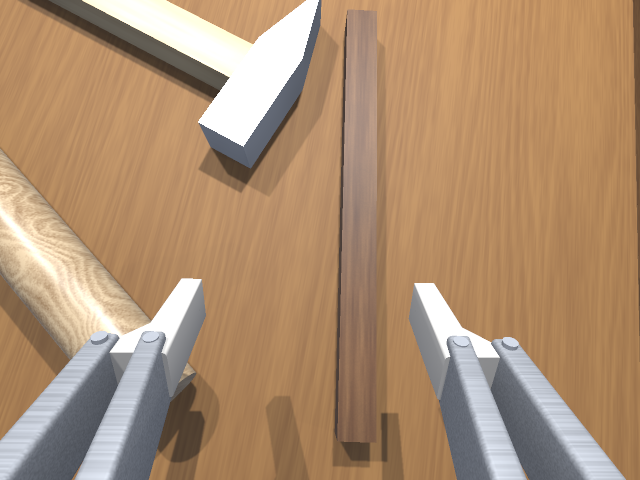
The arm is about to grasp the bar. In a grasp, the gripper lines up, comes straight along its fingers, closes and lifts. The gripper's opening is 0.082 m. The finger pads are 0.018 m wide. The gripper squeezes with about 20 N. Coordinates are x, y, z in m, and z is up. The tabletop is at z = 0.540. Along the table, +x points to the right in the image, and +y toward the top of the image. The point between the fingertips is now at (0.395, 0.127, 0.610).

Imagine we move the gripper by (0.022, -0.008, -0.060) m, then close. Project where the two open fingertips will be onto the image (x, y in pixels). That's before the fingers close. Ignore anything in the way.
(272, 324) and (424, 327)

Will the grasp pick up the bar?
Yes.
